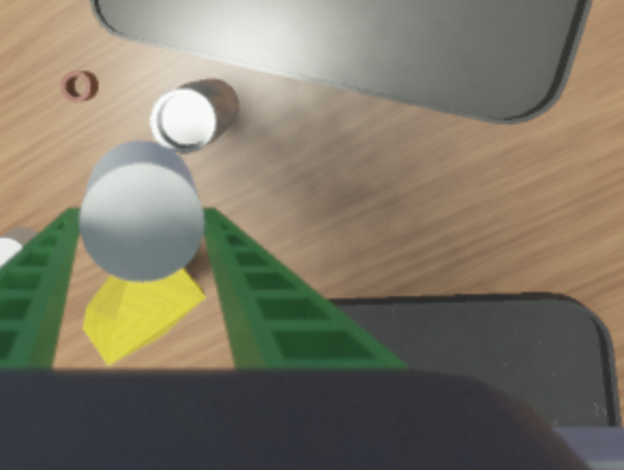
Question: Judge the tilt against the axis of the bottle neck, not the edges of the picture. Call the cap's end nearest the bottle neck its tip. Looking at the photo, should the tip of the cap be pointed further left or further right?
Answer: It should be pointed further right.

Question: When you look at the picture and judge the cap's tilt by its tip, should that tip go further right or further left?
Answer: The tip should go further right.

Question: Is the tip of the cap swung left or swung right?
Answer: It's swung left.

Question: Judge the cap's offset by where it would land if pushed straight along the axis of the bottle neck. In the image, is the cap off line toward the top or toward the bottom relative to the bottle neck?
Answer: Toward the bottom

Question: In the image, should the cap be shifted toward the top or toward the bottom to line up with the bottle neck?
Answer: Toward the top

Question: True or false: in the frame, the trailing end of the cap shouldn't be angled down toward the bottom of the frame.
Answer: True
